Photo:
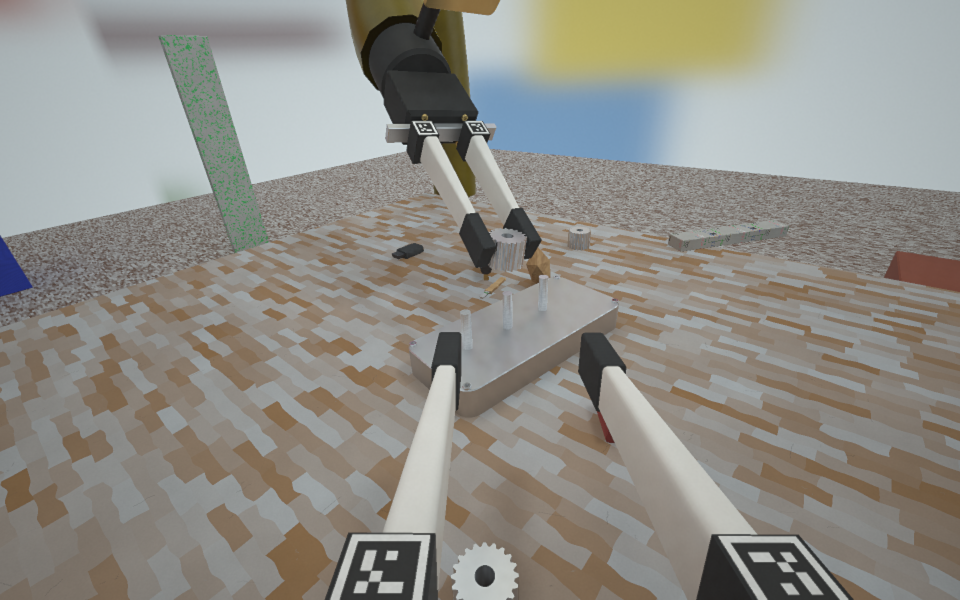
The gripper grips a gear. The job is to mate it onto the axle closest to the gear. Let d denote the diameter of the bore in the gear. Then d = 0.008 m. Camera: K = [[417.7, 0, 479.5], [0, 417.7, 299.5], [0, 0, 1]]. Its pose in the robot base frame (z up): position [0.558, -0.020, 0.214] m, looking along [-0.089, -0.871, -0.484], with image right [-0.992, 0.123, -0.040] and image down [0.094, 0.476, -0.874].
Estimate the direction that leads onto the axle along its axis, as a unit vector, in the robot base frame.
[0.00, 0.00, -1.00]

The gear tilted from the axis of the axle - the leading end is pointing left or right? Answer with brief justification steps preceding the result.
Leading end at [504, 263]
20 mm back along its center line: [507, 236]
If it were straight, that would be at [503, 235]
The difference has a component of 3.6 px right
At about 1.51 px/mm, that's 3.6 / 1.51 = 2.4 mm
Its top leans asin(2.4 / 20) = 7° that way, so its leading end points left
Answer: left

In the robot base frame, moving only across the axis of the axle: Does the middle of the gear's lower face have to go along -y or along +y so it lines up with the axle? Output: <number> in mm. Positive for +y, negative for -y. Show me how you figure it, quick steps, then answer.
Move right ≈ 1.9 mm, along [-0.99, 0.17, 0.00]
Move to the far side ≈ -2.3 mm, along [-0.17, -0.99, 0.00]
y: 1.9 × 0.17 + -2.3 × -0.99 = 2.6 mm
Answer: 2.6

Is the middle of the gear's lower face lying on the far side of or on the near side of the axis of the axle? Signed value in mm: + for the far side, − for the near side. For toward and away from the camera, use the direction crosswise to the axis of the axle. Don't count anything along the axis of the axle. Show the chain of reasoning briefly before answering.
Leading end at [504, 263], axle at [507, 293]
Gap along the axis ≈ 22.4 mm
Pushed straight on, it lands at [504, 291]
Its miss has a component of 1.5 px to the far side
Scale that way ≈ 0.66 px/mm
Offset = 1.5 / 0.66 = 2.3 mm
Answer: 2.3

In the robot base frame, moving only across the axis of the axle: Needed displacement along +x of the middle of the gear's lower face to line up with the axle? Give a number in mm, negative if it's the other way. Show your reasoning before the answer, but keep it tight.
Move right ≈ 1.9 mm, along [-0.99, 0.17, 0.00]
Move to the far side ≈ -2.3 mm, along [-0.17, -0.99, 0.00]
x: 1.9 × -0.99 + -2.3 × -0.17 = -1.5 mm
Answer: -1.5

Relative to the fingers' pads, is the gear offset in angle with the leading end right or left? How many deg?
0 degrees

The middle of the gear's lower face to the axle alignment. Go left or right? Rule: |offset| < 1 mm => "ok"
right

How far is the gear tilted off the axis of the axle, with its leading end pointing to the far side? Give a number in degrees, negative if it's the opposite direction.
3

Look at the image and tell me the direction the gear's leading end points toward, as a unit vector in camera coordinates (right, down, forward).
[-0.08, 0.85, 0.53]
